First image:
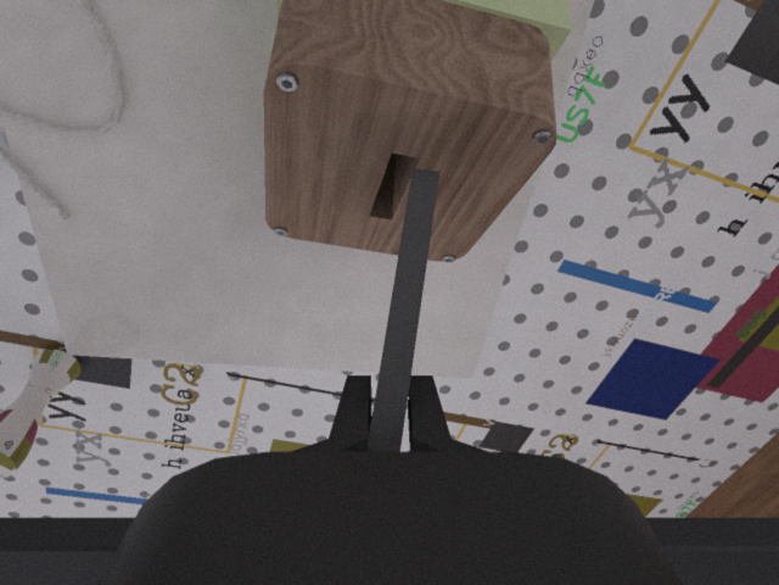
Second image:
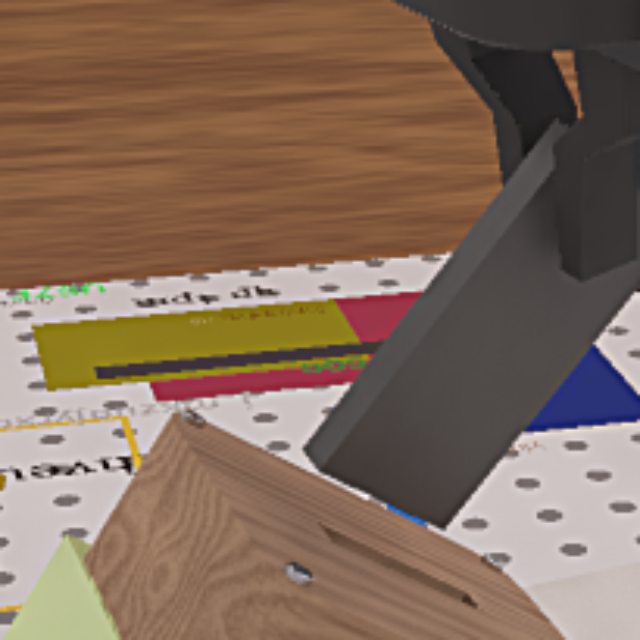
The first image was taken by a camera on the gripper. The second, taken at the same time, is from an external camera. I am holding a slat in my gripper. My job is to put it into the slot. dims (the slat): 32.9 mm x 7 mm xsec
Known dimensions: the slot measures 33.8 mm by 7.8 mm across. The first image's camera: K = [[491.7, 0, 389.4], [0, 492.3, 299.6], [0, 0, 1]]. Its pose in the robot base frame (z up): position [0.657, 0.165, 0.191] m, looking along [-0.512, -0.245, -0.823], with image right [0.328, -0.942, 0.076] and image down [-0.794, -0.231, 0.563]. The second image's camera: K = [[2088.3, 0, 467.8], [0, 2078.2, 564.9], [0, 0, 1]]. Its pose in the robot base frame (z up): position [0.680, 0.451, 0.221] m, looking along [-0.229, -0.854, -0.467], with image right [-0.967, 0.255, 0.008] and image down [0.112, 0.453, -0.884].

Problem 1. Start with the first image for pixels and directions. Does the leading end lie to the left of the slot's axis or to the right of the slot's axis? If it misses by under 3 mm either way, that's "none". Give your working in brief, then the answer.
Leading end at (422, 203), slot at (391, 190)
Gap along the axis ≈ 8.5 mm
Pushed straight in, it lands at (423, 178)
Its miss has a component of 31.1 px right
Scale that way ≈ 3.36 px/mm
Offset = 31.1 / 3.36 = 9.3 mm
Answer: right

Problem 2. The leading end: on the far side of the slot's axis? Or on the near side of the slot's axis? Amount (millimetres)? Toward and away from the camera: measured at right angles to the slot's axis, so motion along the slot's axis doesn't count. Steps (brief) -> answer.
The first image: leading end at (422, 203), slot at (391, 190)
The second image: leading end at (374, 491), slot at (401, 567)
Let g be the gap along the axis, d the offset away from the first image's camera, and s the offset to the right in the first image
s ≈ 9.3 mm
In the first image it looks 3.0 mm out along the axis: 0.82 g + 0.57 d - 0.02 s = 3.0
In the second image it looks -11.3 mm across the axis (right is positive): 0.72 d - 0.7 s = -11.3
Solving: g = 8.5 mm, d = -6.7 mm
Answer: 6.7 mm to the near side

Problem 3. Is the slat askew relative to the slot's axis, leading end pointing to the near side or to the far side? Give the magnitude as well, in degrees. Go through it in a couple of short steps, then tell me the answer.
If it were straight, the slat would be seen about 57° from end-on
It's seen about 59° from end-on
Its rear end leans 59 - 57 = 2° to the far side, so its leading end points to the near side
Answer: 2° to the near side

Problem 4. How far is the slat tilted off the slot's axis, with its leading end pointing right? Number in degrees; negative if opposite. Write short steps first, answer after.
Leading end at (422, 203)
50 mm back along its center line: (396, 376)
If it were straight, that would be at (415, 376)
The difference has a component of 18.7 px left
At about 4.02 px/mm, that's 18.7 / 4.02 = 4.7 mm
Its rear end leans asin(4.7 / 50) = 5° that way, so its leading end points right
Answer: 5

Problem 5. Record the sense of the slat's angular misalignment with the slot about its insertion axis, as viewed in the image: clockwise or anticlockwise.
anticlockwise

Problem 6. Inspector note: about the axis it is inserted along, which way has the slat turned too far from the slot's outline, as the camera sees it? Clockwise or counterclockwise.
counterclockwise
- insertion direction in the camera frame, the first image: [0.06, -0.93, 0.37]
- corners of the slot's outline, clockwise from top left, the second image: (317, 522), (466, 592), (482, 611), (331, 541)
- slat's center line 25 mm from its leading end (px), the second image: (460, 381)
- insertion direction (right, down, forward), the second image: [-0.53, 0.82, 0.20]
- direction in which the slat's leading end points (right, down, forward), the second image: [-0.61, 0.76, 0.23]
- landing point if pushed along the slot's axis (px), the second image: (348, 531)
